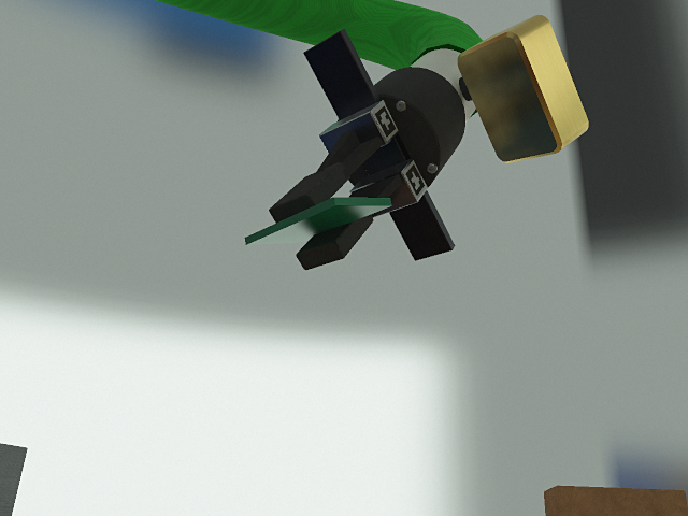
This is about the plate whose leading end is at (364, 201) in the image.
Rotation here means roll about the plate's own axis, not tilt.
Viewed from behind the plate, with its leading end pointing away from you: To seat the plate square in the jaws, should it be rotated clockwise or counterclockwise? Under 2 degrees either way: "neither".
clockwise
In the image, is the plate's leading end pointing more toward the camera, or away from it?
toward
